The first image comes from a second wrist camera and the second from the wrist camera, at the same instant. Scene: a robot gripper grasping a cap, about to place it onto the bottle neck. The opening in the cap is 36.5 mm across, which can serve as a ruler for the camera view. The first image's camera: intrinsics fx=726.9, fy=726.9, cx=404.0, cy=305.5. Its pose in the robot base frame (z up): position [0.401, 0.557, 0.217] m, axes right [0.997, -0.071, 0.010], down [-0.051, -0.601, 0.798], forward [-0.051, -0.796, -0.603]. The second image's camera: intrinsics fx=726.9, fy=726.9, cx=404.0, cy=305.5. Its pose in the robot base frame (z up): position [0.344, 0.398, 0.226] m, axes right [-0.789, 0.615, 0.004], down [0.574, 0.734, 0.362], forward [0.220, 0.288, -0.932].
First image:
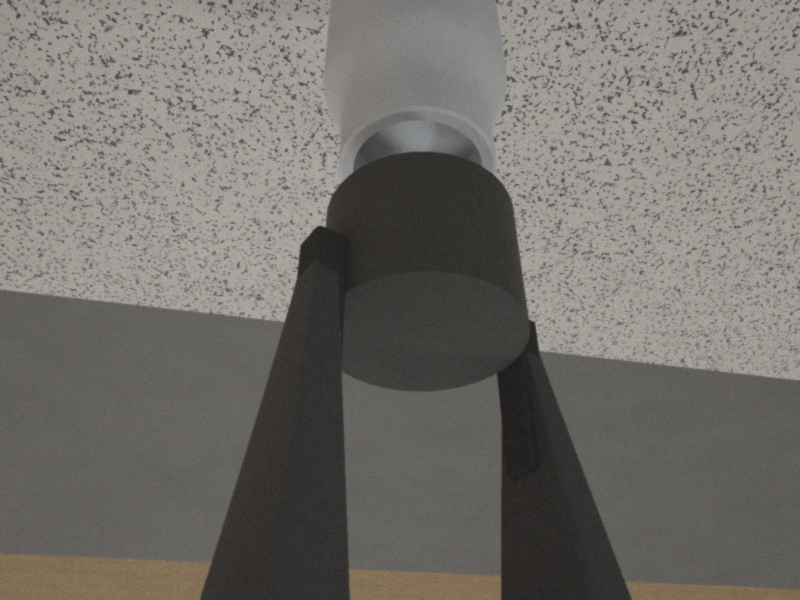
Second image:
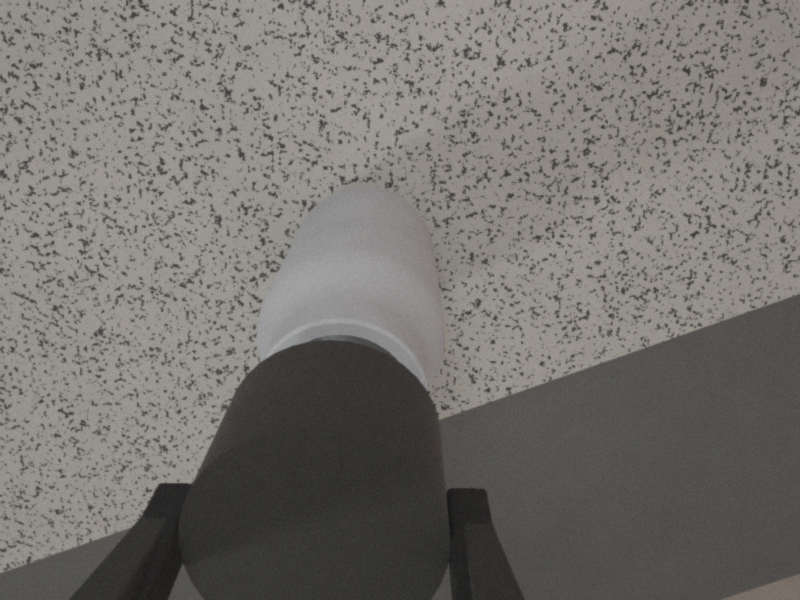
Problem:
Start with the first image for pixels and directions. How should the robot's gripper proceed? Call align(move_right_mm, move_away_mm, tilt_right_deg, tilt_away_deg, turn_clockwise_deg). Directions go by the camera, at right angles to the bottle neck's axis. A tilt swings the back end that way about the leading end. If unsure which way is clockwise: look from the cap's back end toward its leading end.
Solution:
align(-0.1, -0.4, 0, 0, 0)
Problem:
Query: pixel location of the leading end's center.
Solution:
(419, 221)
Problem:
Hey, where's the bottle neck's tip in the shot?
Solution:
(417, 172)
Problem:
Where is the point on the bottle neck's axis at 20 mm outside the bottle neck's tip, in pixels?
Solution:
(419, 239)
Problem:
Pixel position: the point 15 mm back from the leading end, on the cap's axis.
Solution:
(421, 277)
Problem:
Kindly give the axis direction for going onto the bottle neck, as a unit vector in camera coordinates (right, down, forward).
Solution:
[-0.01, -0.80, 0.60]
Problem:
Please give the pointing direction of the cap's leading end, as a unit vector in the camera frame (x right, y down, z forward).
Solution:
[-0.01, -0.80, 0.60]
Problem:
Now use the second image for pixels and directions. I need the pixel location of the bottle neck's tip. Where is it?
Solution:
(341, 400)
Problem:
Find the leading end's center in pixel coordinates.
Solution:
(333, 437)
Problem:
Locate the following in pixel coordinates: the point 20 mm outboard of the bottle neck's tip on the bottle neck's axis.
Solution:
(332, 455)
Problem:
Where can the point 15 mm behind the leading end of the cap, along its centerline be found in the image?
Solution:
(325, 486)
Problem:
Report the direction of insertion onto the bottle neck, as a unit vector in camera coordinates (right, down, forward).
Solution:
[0.00, -0.36, 0.93]
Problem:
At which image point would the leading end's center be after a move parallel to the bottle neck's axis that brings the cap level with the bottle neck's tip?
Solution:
(339, 399)
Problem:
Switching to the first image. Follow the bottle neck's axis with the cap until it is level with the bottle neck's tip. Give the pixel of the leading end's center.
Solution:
(418, 173)
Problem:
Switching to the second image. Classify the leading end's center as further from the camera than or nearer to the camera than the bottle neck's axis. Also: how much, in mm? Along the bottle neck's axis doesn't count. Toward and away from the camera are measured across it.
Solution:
nearer, 0.2 mm
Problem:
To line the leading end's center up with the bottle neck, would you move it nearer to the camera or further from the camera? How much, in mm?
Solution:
further, 0.2 mm
